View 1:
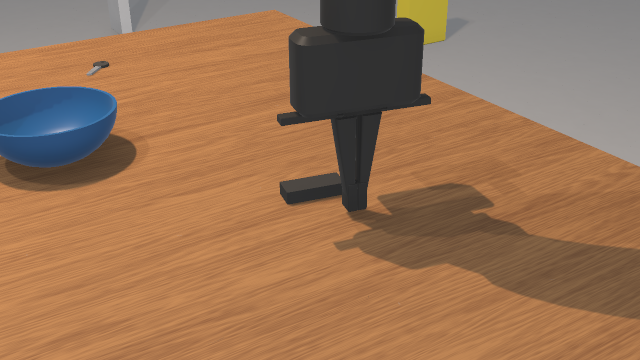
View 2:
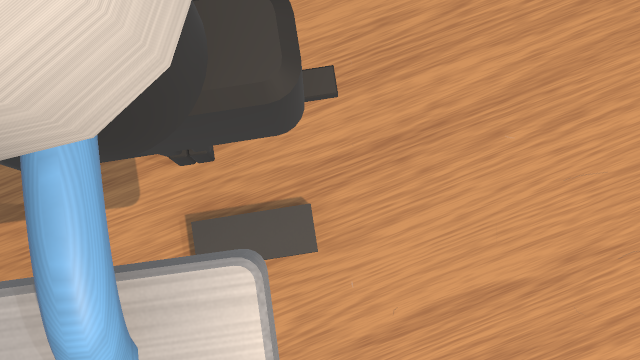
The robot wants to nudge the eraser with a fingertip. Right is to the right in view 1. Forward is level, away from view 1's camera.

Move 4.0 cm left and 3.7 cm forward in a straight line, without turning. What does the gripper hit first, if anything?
The eraser
